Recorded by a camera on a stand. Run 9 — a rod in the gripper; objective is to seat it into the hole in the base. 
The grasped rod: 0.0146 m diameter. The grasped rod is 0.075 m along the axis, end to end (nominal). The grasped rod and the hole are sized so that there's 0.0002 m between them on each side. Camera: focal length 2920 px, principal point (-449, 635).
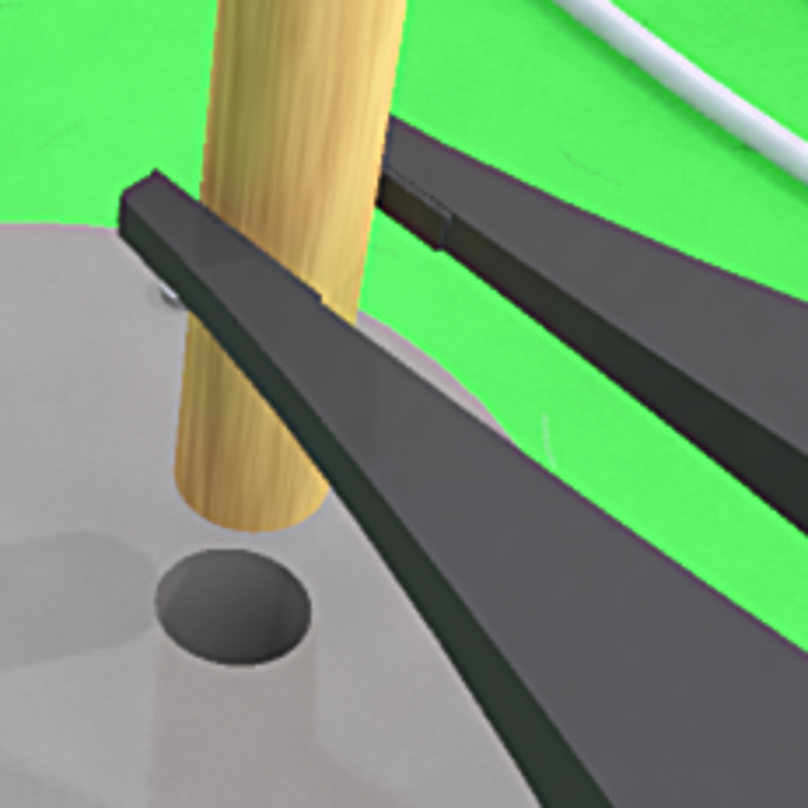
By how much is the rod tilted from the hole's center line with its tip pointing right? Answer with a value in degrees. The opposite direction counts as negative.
+2
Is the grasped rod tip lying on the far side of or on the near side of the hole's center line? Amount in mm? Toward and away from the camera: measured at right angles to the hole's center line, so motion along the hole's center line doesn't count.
6 mm to the far side
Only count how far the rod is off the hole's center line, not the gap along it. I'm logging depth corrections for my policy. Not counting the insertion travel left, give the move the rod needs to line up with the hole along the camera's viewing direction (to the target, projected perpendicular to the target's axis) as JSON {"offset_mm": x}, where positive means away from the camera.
{"offset_mm": -6}
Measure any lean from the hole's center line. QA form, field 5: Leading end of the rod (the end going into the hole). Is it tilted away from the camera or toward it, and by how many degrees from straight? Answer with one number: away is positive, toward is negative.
2°
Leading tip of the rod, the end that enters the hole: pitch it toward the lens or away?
Toward the lens
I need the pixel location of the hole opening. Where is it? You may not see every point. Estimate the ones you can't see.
(233, 606)
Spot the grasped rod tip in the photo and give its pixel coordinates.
(251, 473)
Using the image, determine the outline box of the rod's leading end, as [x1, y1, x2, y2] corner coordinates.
[173, 416, 330, 532]
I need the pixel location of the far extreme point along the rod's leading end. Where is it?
(261, 417)
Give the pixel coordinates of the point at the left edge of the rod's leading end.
(174, 463)
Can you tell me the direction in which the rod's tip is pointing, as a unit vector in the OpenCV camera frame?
[0.11, 0.61, 0.79]
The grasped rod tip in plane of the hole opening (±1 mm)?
No
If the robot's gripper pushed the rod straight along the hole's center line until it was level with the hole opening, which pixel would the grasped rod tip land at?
(236, 559)
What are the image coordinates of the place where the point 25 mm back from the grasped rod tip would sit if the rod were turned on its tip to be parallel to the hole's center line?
(286, 282)
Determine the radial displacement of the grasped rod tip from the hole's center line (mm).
6
